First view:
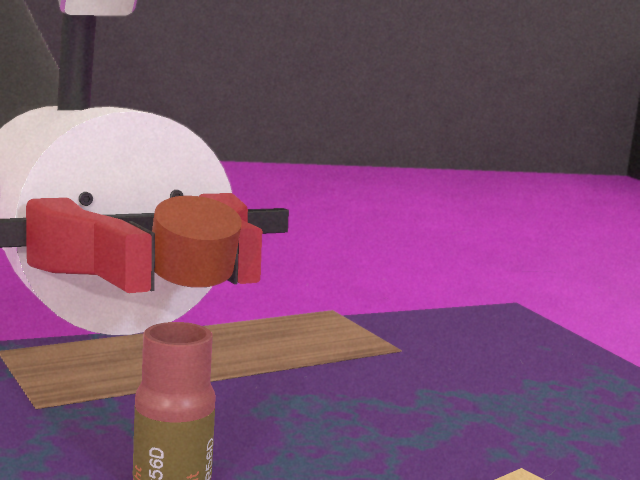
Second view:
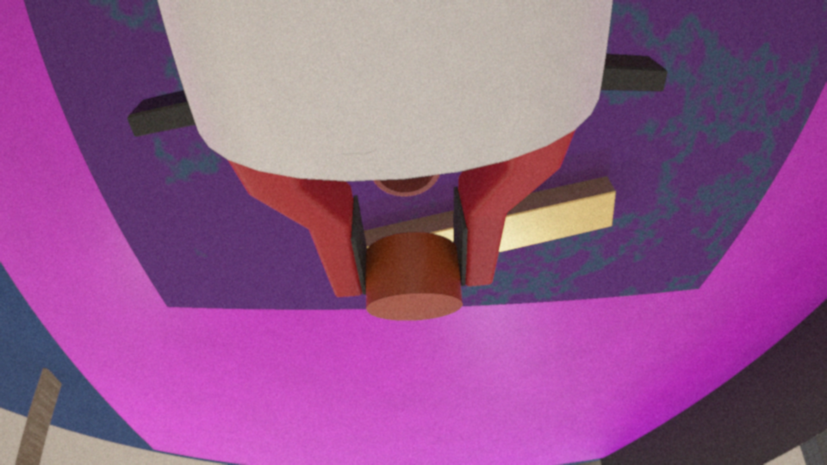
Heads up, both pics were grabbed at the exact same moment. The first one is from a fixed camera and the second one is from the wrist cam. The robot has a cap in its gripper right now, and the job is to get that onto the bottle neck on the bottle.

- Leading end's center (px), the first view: (191, 264)
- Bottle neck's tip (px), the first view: (178, 333)
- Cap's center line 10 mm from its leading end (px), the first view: (195, 236)
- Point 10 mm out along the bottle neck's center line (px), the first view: (179, 304)
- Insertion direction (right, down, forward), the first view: [-0.08, 0.97, 0.25]
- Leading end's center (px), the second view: (411, 251)
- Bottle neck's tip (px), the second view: (405, 170)
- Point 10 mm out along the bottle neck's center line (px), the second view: (407, 191)
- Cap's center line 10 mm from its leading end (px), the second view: (413, 284)
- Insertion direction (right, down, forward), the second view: [-0.05, -0.72, 0.69]
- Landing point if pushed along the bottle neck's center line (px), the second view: (406, 192)
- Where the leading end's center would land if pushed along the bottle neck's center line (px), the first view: (187, 342)

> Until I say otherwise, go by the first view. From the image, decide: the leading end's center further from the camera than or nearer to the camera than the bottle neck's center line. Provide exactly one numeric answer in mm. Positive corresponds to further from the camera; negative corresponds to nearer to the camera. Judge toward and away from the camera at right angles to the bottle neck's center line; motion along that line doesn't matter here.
-9

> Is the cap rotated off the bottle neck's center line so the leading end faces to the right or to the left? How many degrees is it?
5° left

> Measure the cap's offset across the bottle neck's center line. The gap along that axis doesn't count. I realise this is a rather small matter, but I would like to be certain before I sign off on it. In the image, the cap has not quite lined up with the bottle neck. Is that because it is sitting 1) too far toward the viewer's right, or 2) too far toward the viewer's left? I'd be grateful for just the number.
1

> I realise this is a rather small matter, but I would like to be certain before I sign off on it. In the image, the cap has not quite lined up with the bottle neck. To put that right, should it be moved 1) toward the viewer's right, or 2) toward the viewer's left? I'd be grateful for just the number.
2

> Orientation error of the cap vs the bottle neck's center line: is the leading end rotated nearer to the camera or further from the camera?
Further

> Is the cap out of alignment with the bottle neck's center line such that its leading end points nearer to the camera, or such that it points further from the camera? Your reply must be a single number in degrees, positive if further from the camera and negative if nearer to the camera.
16

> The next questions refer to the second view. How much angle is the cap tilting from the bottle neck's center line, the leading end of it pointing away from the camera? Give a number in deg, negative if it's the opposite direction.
-17

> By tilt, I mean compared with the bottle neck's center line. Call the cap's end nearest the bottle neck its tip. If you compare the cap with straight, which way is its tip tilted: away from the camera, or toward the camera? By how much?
Toward the camera, 17 degrees
